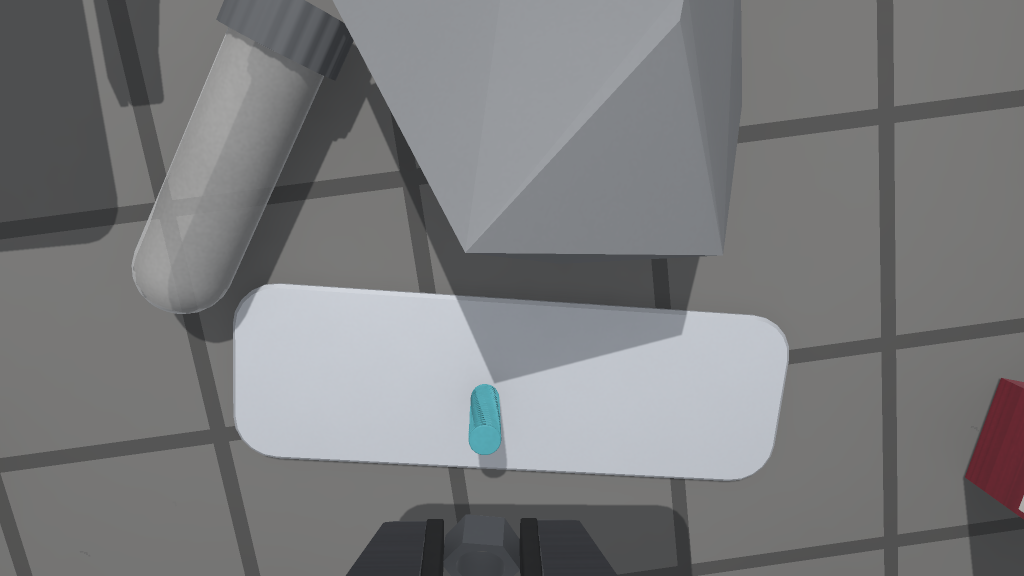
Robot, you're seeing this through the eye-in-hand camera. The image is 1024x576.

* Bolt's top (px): [484, 440]
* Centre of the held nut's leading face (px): [483, 536]
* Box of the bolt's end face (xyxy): [468, 425, 501, 455]
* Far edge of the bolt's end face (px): [484, 455]
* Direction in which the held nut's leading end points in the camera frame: [0.03, -0.52, 0.85]
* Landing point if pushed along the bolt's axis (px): [483, 463]

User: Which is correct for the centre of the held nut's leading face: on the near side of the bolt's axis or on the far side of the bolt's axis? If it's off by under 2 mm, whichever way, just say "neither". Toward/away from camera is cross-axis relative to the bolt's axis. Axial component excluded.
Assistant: Far side

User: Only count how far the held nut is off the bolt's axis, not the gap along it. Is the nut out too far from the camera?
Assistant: Yes

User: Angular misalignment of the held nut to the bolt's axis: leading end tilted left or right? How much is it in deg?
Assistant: Right, 4 degrees

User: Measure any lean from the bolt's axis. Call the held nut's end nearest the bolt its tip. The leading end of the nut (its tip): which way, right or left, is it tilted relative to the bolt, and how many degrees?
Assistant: Right, 4°

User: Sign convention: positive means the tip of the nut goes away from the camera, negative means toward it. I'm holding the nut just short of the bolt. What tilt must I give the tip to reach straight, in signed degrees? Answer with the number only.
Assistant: 19
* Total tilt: 20 degrees
